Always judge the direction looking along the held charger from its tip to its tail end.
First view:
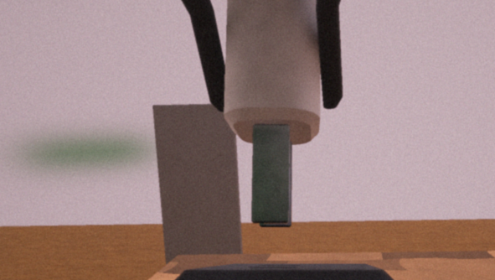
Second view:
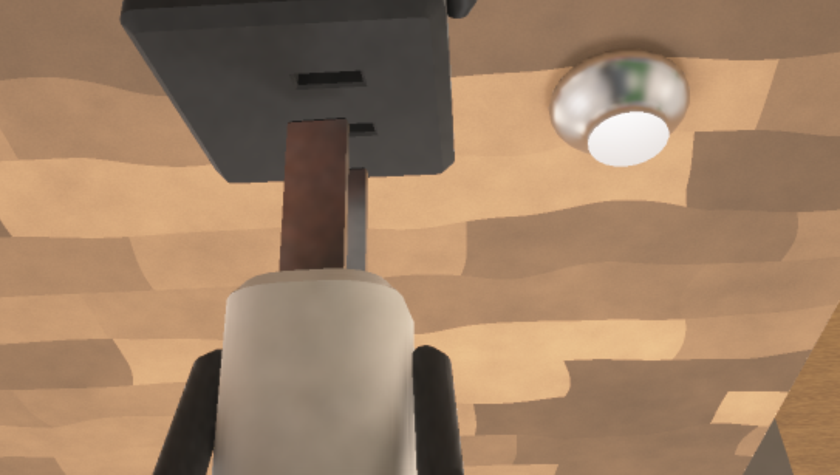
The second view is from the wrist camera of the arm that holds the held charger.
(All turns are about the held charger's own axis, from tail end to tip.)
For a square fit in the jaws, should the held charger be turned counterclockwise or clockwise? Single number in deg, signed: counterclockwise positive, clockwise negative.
+7
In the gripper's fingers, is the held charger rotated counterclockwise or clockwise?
clockwise
